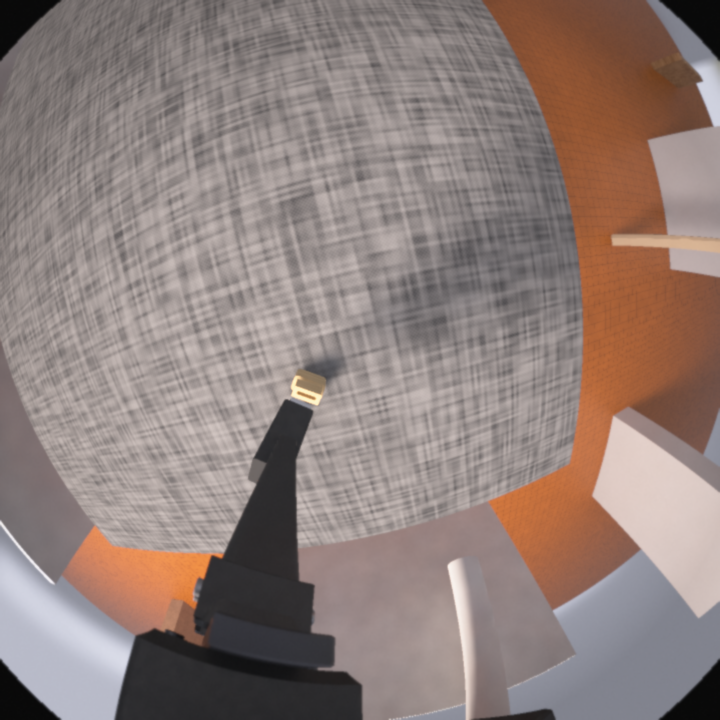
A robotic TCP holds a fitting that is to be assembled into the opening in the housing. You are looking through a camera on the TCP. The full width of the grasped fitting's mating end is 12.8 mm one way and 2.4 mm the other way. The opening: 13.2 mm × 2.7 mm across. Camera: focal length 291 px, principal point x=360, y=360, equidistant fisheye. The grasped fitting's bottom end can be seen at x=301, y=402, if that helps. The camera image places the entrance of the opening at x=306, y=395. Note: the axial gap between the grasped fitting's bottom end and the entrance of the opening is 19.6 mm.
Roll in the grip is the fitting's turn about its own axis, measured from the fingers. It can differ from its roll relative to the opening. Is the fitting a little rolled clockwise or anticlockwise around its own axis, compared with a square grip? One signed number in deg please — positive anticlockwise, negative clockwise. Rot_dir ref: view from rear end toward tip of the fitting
3
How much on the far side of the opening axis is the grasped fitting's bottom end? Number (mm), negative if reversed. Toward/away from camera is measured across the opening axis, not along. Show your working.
Tip at x=301, y=402, opening at x=306, y=395
Gap along the axis ≈ 19.6 mm
Pushed straight in, it lands at x=304, y=389
Its miss has a component of 5.9 px nearer to the camera
Scale that way ≈ 1.45 px/mm
Offset = 5.9 / 1.45 = 4.1 mm
=> -4.1
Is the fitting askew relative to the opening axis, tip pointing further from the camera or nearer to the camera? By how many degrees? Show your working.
If it were straight, the fitting would be seen about 26° from end-on
It's seen about 38° from end-on
Its rear end leans 38 - 26 = 12° further from the camera, so its tip points nearer to the camera
=> Nearer, 12°
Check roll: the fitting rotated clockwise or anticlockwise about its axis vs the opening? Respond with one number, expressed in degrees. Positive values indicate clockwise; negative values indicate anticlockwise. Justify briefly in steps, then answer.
Across its tip, its midline runs from x=291, y=398 to x=310, y=406
Matched to the opening, that would run from x=291, y=398 to x=310, y=406
So it's rolled about 0°
=> 0
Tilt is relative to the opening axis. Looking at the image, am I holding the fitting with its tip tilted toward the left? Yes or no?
No
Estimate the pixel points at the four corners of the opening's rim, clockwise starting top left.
x=297, y=390, x=316, y=397, x=315, y=400, x=296, y=394
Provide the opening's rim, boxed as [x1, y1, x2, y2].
[296, 390, 316, 400]
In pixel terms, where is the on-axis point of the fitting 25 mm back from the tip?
x=288, y=430
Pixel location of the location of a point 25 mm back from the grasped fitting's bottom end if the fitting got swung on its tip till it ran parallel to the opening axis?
x=295, y=425
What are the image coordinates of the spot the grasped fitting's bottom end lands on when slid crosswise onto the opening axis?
x=303, y=409
